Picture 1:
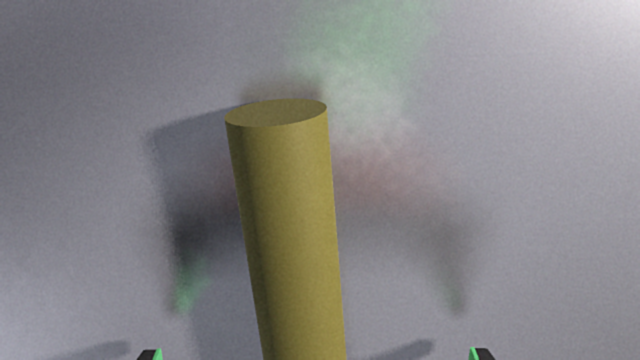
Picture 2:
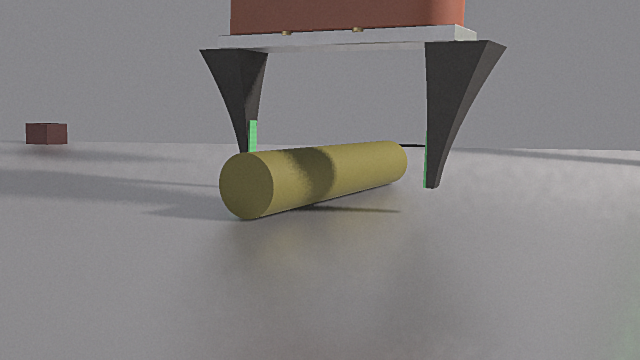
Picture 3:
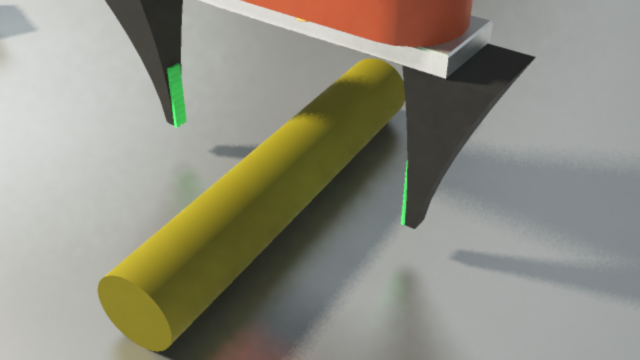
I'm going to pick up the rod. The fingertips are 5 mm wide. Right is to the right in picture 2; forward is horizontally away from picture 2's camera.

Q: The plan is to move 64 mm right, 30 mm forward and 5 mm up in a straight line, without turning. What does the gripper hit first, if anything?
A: The rod
